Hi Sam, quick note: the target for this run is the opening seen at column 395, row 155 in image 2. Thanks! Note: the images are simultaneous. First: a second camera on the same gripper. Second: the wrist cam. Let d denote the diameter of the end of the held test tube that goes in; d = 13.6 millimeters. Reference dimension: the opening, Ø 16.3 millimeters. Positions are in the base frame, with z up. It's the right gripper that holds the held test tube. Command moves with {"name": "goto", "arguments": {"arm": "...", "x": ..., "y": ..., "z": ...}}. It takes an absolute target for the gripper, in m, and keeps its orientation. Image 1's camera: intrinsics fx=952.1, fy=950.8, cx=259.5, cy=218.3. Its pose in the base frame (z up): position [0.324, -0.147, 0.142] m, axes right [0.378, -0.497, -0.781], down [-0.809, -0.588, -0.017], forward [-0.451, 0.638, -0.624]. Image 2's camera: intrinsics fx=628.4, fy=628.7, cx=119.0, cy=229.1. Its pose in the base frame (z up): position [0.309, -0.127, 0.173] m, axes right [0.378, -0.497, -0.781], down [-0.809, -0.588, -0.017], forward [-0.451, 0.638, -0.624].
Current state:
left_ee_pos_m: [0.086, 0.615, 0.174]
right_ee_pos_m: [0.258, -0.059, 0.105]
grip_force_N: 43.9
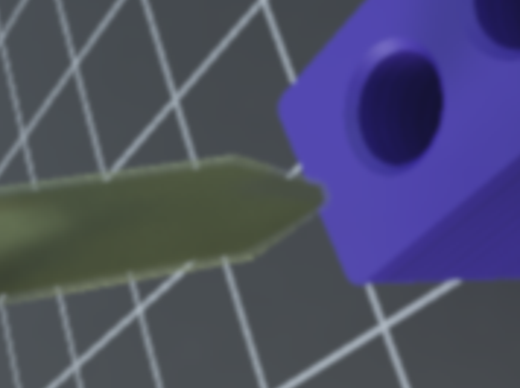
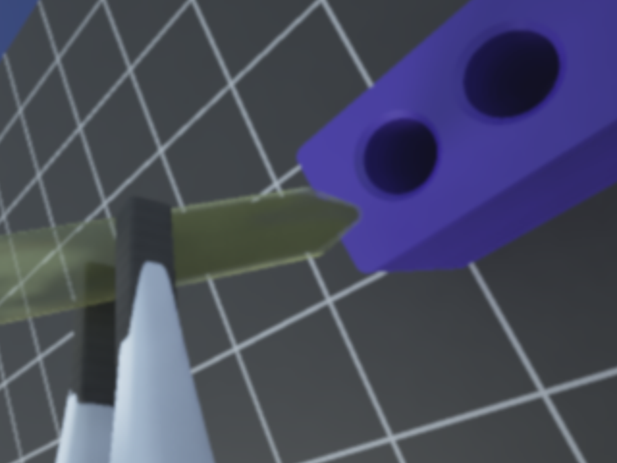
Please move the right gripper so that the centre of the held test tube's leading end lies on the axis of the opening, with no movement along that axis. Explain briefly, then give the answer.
Now at [0.258, -0.059, 0.105]
Move by [0.012, 0.005, 0.000]
x: 0.258 + 0.012 = 0.270
y: -0.059 + 0.005 = -0.054
z: 0.105 + 0.000 = 0.105
=> {"name": "goto", "arguments": {"arm": "right", "x": 0.270, "y": -0.054, "z": 0.105}}
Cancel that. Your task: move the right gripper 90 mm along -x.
{"name": "goto", "arguments": {"arm": "right", "x": 0.168, "y": -0.059, "z": 0.105}}
